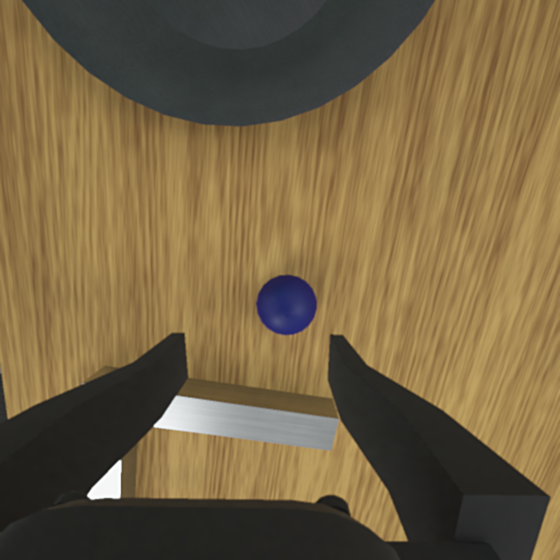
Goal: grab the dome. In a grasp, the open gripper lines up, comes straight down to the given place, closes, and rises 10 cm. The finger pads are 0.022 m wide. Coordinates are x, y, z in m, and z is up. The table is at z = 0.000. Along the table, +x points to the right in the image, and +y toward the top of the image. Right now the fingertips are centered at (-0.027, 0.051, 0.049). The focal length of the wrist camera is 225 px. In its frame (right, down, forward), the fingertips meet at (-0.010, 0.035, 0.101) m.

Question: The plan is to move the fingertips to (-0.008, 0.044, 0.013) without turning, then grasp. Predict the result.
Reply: It slips out of the fingers as they lift.

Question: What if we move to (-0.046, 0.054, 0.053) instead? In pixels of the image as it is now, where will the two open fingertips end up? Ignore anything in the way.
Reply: (136, 355) and (285, 356)

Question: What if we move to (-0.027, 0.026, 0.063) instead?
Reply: (177, 430) and (333, 432)

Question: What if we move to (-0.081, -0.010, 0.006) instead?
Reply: (141, 404) and (233, 405)

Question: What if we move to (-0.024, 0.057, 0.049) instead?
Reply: (191, 344) and (334, 346)

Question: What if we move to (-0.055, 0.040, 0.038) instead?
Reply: (141, 364) and (268, 366)

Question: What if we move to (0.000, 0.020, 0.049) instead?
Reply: (247, 415) and (381, 417)

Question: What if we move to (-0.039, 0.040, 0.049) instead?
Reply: (162, 378) and (300, 380)

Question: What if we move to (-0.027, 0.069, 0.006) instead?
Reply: (212, 293) and (315, 294)
